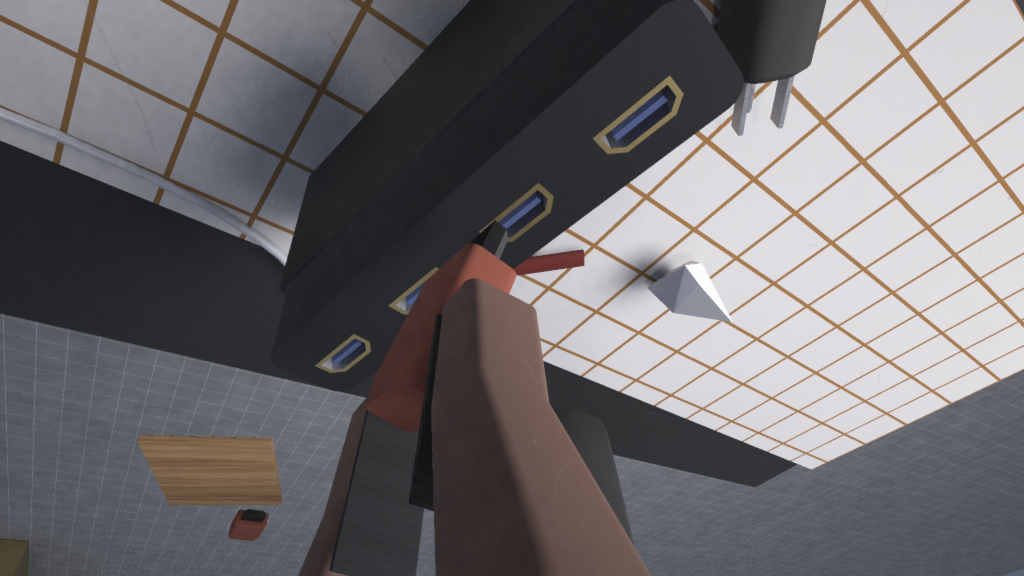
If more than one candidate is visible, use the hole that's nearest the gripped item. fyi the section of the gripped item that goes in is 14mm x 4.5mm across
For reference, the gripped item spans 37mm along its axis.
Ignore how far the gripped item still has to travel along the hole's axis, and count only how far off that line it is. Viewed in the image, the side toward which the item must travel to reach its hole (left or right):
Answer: Right
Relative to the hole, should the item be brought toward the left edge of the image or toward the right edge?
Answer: It should be brought toward the right edge.
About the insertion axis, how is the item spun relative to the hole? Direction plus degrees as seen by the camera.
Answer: CCW 12°
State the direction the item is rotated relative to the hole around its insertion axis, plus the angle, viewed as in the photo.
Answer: counterclockwise, 12°
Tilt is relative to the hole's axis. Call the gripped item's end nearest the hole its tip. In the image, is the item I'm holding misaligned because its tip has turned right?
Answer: Yes
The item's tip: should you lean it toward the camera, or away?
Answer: away
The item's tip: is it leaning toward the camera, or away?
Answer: toward
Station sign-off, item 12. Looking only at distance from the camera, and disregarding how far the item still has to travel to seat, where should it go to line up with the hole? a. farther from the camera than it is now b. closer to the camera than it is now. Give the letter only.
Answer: a
